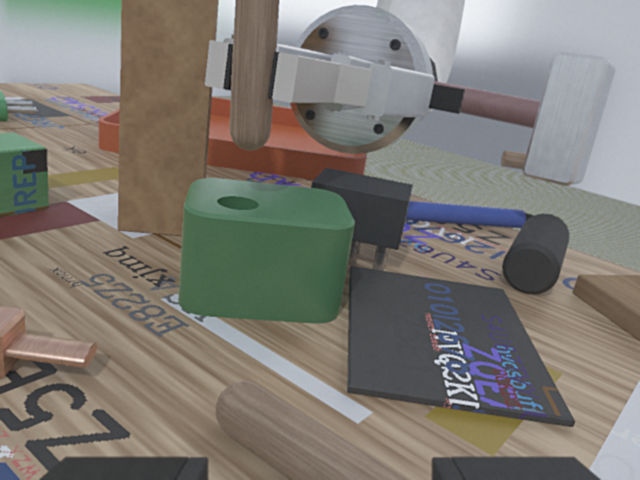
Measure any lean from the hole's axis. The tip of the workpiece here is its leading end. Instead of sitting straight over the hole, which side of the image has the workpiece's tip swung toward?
Right
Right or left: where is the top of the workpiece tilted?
left
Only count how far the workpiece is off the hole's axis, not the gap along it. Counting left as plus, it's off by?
-2 mm
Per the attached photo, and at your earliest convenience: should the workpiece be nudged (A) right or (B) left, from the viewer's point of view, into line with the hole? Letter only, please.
B
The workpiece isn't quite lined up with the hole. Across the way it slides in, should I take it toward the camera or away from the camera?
toward
